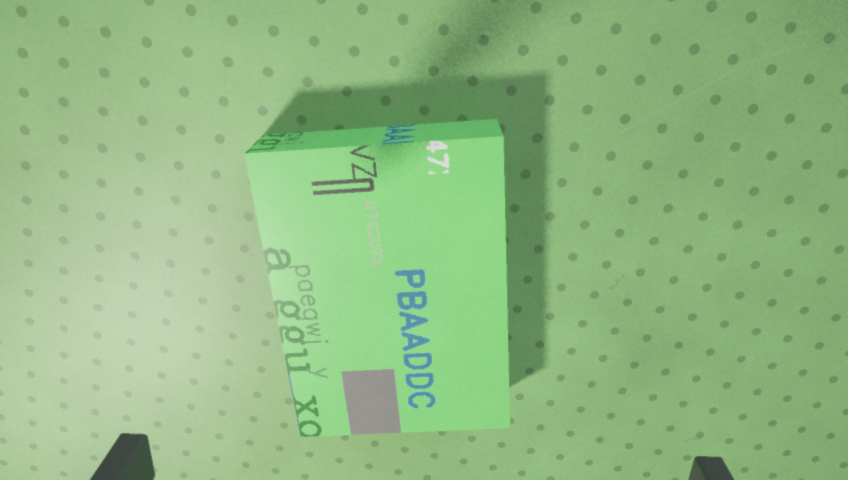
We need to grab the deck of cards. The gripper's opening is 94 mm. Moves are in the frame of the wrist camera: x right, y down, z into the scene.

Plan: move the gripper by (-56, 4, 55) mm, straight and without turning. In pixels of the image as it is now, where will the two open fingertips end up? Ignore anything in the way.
(33, 399) and (388, 413)

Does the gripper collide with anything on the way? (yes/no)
no
